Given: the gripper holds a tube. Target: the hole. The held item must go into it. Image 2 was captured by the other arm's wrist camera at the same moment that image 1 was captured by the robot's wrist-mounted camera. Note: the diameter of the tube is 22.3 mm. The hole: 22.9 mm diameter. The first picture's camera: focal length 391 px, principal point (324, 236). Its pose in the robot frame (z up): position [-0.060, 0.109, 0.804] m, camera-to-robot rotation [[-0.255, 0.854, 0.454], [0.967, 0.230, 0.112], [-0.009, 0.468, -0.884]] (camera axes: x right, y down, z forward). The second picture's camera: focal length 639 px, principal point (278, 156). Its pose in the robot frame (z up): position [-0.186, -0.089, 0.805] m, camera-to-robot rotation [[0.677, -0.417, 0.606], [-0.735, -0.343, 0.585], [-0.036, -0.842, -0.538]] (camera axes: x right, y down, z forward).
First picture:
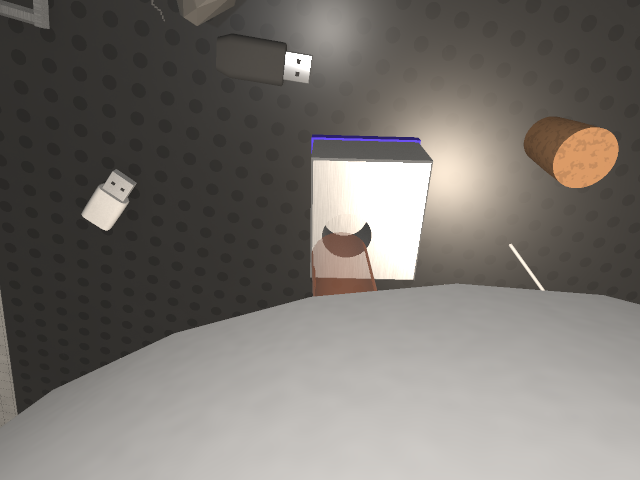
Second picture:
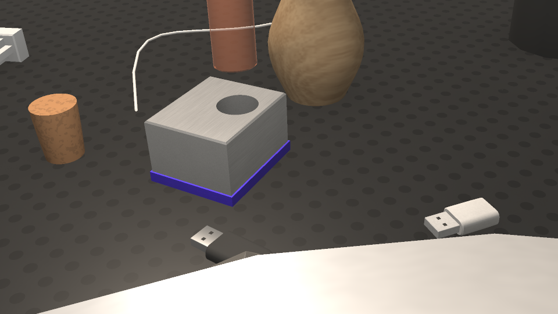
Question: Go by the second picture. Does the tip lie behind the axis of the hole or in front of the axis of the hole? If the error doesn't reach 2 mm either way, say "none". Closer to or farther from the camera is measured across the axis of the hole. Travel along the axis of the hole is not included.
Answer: In front
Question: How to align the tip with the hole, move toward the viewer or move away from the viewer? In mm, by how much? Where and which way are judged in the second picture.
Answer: 6.7 mm away
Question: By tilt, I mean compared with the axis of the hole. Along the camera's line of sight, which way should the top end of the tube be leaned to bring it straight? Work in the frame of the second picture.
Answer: Toward the camera
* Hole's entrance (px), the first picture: (346, 236)
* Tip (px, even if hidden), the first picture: (339, 254)
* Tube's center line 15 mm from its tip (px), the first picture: (342, 278)
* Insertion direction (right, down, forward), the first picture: [0.01, -0.47, 0.88]
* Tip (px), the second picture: (235, 65)
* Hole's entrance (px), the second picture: (237, 104)
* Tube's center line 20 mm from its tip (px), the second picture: (232, 27)
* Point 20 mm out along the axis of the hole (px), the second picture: (234, 70)
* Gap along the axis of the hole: 25.7 mm
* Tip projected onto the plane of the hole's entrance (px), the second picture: (239, 110)
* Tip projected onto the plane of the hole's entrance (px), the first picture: (337, 226)
